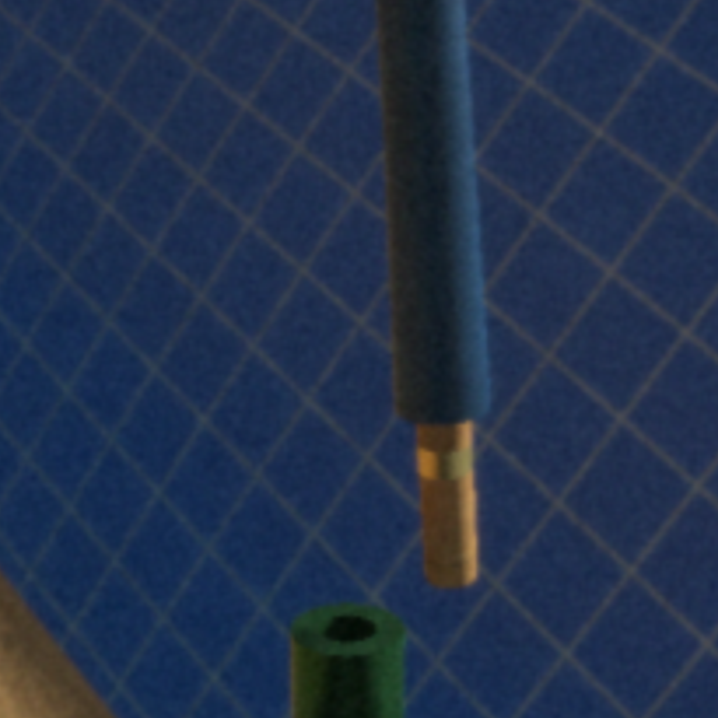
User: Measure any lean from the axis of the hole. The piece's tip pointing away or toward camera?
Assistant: away
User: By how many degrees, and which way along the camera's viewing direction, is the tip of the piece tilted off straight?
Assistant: 4° away from the camera
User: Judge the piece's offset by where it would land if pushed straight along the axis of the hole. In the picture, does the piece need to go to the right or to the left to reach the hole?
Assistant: It needs to go to the left.
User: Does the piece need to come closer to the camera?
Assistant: Yes.
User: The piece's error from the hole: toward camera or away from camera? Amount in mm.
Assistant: Away from camera, 1.3 mm.
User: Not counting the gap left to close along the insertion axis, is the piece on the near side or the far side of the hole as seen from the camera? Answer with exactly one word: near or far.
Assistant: far
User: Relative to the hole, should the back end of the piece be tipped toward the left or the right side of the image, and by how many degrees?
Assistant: Toward the right side, 4 degrees
